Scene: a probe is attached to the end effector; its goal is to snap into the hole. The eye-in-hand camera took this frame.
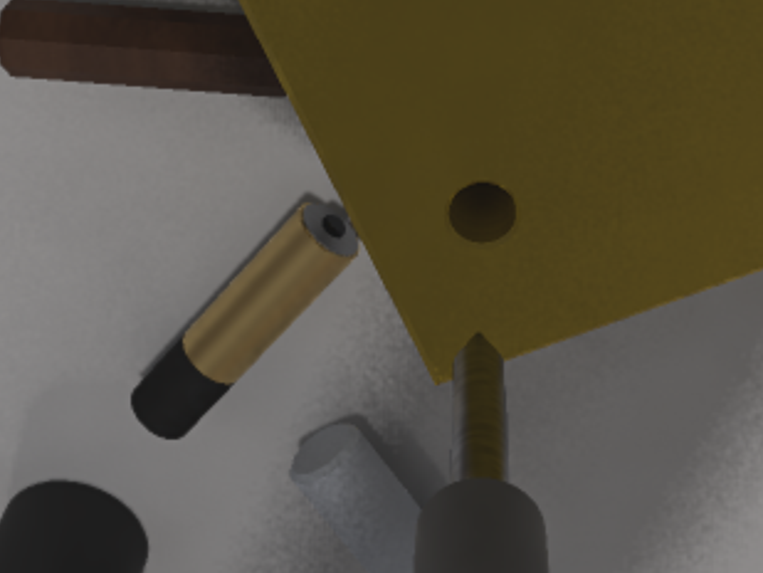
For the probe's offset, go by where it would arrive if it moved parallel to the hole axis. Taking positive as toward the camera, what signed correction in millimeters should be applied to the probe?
-1.5 mm

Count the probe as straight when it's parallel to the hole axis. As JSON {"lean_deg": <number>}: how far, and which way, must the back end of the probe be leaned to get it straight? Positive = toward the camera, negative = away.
{"lean_deg": -8}

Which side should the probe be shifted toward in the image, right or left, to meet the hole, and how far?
Right, 0.9 mm

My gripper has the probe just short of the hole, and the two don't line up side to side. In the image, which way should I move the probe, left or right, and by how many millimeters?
Right, 0.9 mm
